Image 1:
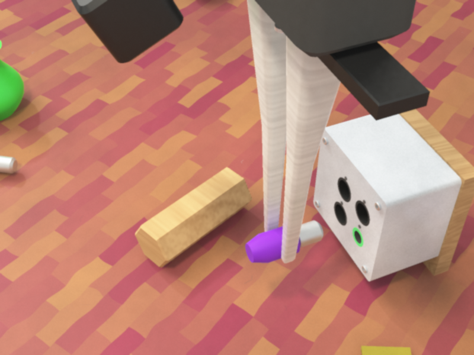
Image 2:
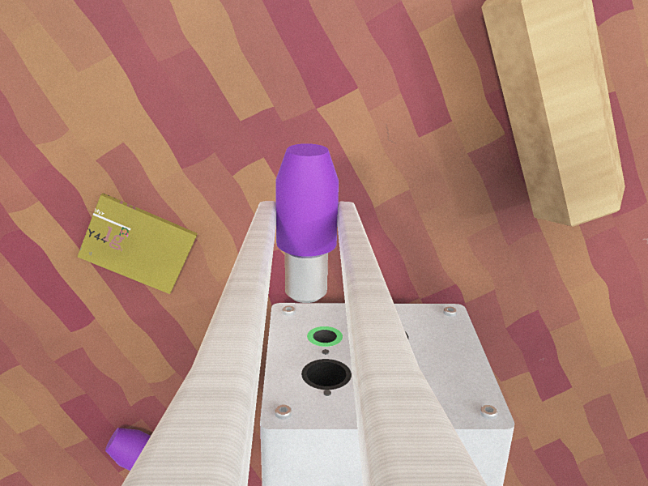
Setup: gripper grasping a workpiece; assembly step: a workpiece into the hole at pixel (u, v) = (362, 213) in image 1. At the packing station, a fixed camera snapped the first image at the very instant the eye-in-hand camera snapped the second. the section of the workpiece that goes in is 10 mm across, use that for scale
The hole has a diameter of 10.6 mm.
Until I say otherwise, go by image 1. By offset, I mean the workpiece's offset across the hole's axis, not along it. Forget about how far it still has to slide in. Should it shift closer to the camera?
No

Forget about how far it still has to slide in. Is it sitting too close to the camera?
Yes

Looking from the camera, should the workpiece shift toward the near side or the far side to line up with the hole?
Far side
